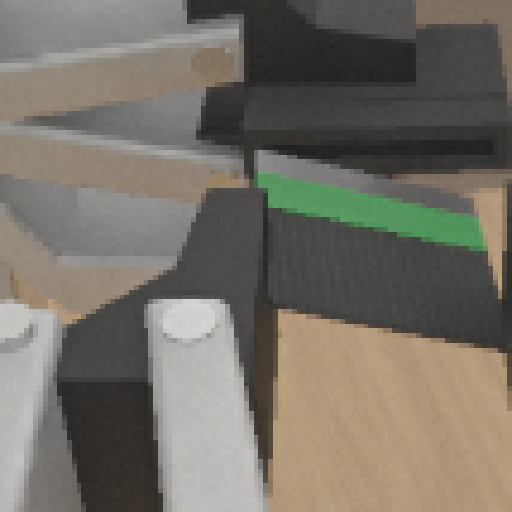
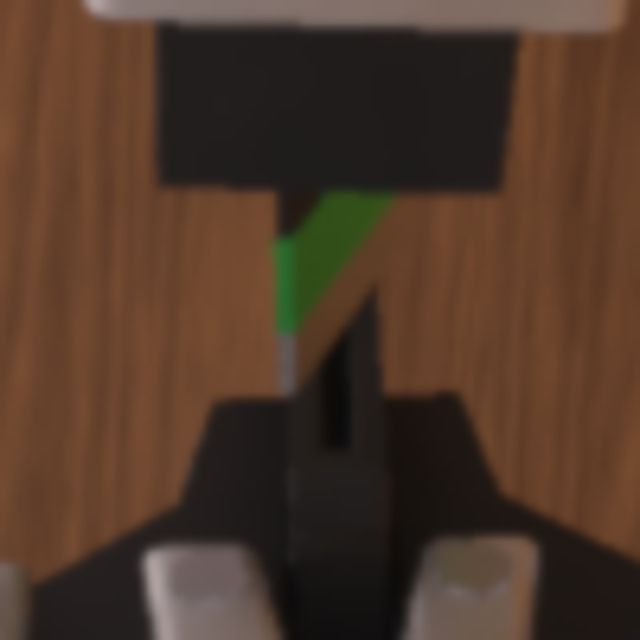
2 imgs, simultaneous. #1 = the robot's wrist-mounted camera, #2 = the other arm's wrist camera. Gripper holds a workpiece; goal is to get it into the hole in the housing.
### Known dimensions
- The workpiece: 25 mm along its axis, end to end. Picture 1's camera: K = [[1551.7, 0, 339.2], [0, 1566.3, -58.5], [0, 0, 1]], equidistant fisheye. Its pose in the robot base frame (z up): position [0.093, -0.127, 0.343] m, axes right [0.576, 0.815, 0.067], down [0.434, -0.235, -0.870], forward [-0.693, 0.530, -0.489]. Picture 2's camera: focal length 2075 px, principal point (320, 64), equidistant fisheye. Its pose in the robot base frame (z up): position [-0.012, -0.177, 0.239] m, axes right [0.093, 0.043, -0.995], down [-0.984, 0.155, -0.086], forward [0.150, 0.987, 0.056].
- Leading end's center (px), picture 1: (364, 177)
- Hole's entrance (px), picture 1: (378, 151)
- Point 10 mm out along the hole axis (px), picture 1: (379, 204)
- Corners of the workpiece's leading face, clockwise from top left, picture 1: (256, 148), (472, 196), (469, 204), (253, 157)
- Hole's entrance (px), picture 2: (334, 330)
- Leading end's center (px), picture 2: (352, 302)
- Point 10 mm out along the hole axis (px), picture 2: (330, 198)
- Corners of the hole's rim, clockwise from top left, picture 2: (317, 230), (344, 230), (353, 446), (322, 447)
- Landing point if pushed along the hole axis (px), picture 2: (353, 343)
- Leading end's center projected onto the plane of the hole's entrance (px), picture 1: (364, 161)
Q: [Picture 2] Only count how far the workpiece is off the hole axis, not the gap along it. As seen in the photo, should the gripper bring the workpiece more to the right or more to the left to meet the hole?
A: It should bring it more to the left.
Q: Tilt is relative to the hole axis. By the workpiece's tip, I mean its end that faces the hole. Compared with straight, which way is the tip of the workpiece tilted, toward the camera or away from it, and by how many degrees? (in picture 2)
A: Toward the camera, 5.9°
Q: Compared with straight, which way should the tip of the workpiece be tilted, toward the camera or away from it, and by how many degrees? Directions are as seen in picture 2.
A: Away from the camera, 5.9°
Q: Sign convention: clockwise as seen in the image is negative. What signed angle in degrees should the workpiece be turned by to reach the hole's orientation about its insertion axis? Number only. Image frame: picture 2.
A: 19.8
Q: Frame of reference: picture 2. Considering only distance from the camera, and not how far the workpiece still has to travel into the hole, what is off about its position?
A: It is too close to the camera
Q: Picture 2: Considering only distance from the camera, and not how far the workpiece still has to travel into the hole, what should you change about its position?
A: Move it farther from the camera
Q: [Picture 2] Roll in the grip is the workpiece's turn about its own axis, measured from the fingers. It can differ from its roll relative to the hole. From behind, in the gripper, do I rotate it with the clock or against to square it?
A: against
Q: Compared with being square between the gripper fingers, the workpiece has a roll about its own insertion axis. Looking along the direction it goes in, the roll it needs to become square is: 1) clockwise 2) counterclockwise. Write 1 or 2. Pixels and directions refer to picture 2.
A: 2
